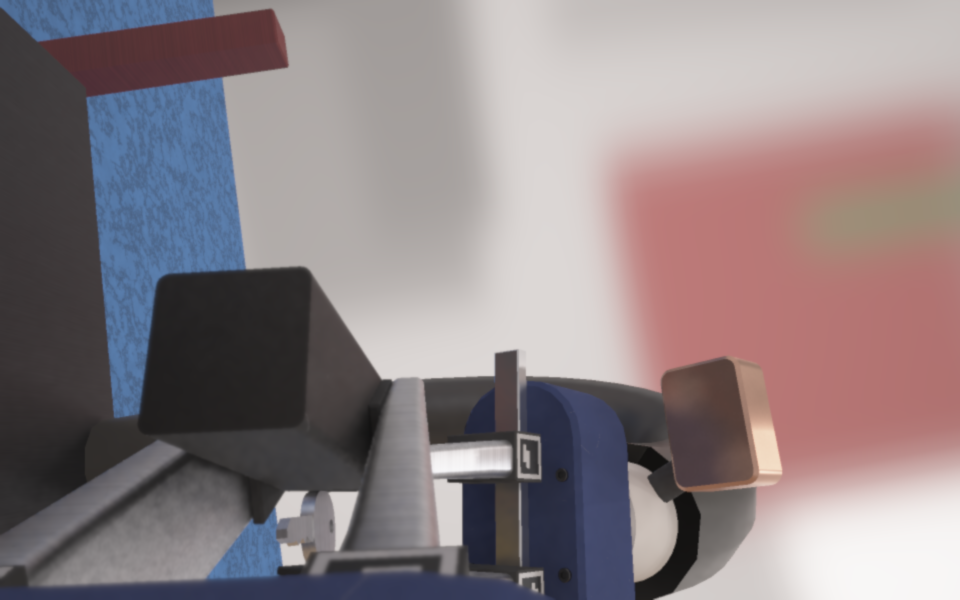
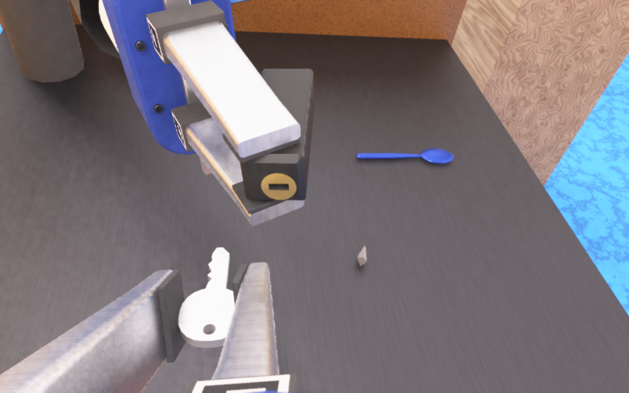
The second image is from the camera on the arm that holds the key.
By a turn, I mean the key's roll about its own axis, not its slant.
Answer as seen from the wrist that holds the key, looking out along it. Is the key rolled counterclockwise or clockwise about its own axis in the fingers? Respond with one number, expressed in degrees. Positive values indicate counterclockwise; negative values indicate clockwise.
-6
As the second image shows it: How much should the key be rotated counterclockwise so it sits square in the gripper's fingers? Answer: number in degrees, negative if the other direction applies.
6
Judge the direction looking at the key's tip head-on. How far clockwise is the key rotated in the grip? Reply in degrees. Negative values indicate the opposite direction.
-6
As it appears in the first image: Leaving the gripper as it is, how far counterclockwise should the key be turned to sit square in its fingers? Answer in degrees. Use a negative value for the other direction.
-6
